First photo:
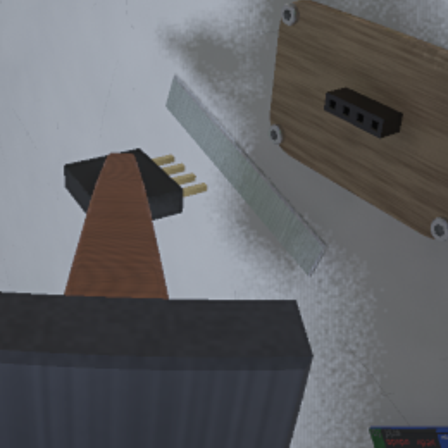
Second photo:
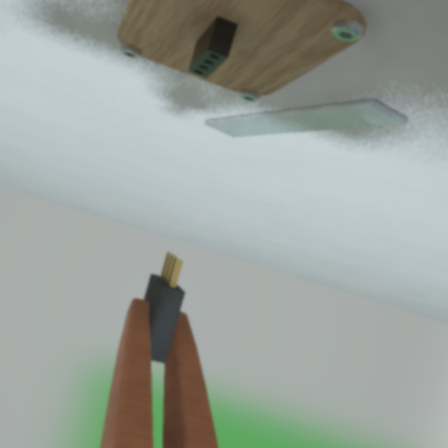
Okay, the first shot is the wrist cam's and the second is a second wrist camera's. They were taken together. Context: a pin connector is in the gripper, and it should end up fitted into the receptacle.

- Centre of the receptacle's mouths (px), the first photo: [352, 114]
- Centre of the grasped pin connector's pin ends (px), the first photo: [188, 172]
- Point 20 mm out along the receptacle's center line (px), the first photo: [298, 129]
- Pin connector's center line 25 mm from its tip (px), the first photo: [89, 196]
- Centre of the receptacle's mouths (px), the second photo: [206, 65]
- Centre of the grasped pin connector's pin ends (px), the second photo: [174, 255]
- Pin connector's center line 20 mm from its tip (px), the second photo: [154, 326]
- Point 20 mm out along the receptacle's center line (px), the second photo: [184, 142]
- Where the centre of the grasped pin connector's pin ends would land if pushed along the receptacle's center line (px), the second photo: [226, 81]
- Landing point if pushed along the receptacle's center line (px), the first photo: [330, 131]
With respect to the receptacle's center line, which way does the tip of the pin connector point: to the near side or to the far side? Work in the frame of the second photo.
Near side
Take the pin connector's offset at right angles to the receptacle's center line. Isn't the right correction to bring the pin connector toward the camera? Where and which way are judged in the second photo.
Yes
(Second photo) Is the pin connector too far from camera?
Yes
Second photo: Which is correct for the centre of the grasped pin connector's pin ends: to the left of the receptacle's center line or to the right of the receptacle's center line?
Right
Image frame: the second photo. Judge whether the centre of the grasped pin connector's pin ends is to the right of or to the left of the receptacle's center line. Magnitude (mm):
Right, 6.0 mm
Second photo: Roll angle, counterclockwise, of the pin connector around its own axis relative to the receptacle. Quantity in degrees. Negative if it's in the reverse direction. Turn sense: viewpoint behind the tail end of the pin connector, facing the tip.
0
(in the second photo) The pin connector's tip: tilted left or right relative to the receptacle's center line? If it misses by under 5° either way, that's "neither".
neither
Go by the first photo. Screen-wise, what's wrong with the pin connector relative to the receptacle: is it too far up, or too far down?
It's too far down on the screen.
